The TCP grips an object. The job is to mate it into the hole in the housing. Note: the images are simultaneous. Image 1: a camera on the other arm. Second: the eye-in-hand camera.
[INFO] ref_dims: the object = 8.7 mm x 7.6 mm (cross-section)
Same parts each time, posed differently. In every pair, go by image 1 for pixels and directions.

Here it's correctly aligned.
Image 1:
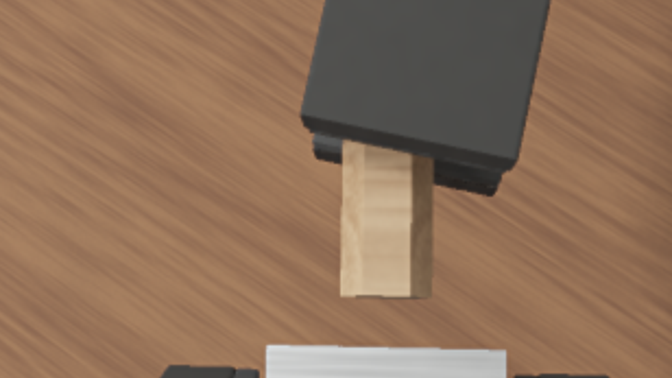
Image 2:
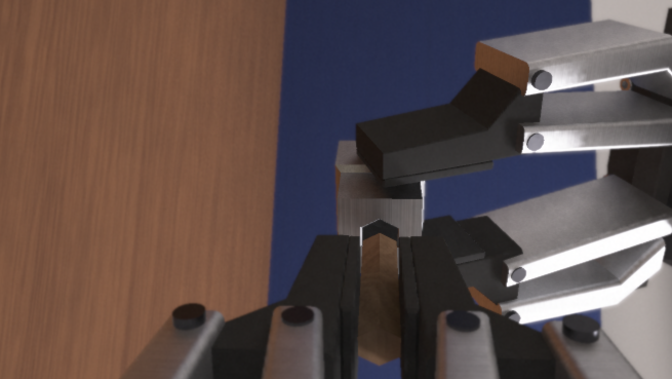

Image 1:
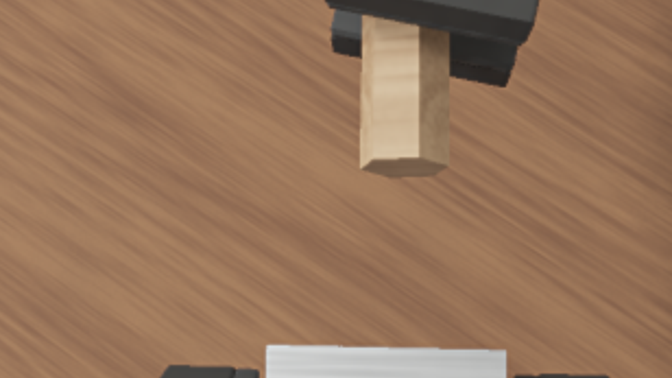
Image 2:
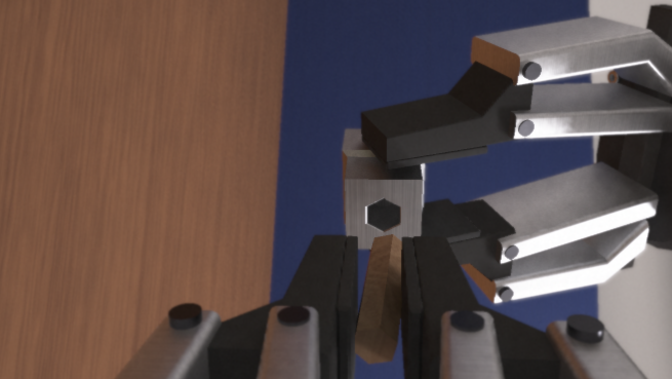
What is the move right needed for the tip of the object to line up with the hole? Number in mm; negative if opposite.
-1.6
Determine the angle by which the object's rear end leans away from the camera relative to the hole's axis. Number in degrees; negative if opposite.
6
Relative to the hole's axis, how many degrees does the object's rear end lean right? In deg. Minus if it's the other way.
0
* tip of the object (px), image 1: [403, 167]

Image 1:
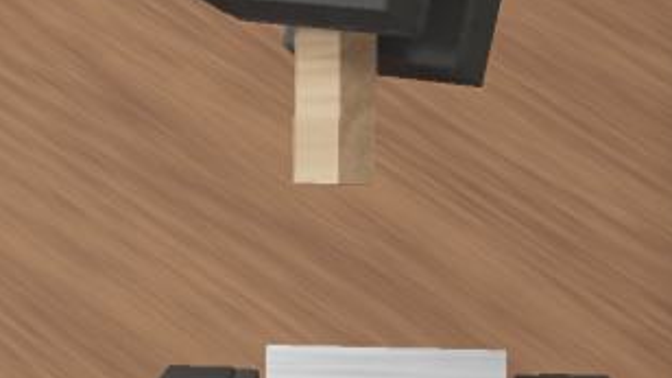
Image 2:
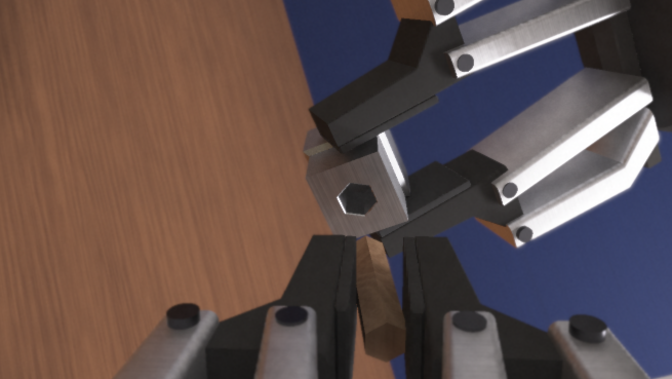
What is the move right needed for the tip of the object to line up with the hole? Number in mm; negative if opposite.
5.2
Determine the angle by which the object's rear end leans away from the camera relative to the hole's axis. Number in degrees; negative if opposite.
-7
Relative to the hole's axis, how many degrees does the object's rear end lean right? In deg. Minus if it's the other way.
0
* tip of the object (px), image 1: [333, 183]

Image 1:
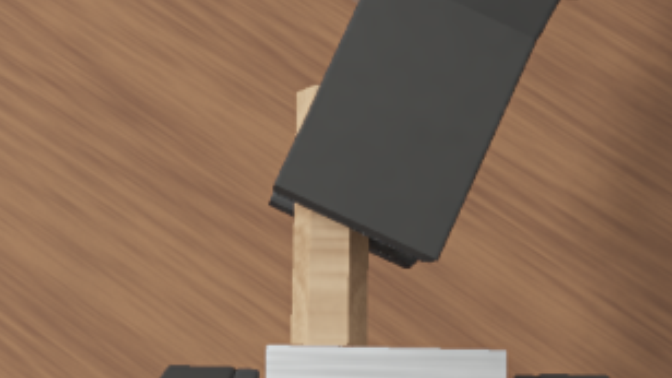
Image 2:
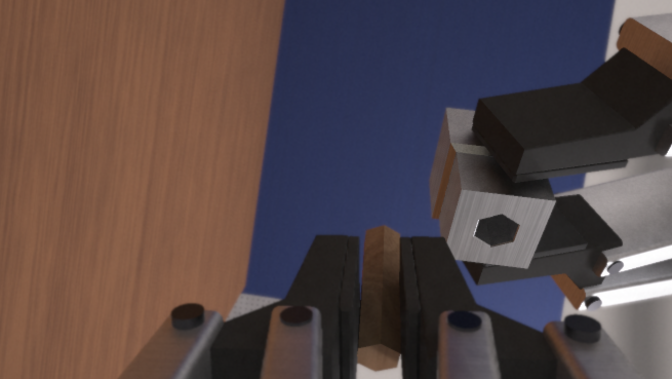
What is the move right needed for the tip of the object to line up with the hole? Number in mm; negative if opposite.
5.9
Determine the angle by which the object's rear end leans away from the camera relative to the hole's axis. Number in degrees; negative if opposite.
0
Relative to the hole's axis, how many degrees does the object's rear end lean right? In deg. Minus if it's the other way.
0
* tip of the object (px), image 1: [329, 345]

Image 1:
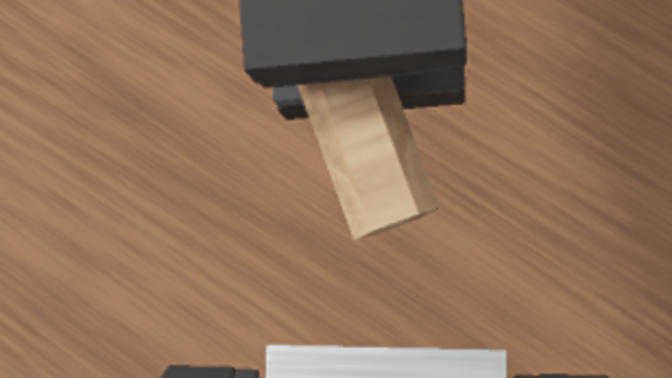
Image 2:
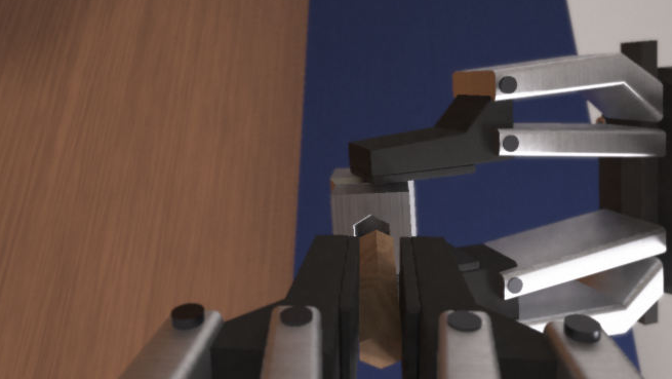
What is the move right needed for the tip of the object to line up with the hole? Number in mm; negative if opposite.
-1.0
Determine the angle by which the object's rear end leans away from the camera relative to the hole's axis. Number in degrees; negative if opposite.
-2
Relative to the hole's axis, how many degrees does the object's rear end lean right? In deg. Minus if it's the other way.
-21
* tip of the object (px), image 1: [397, 224]
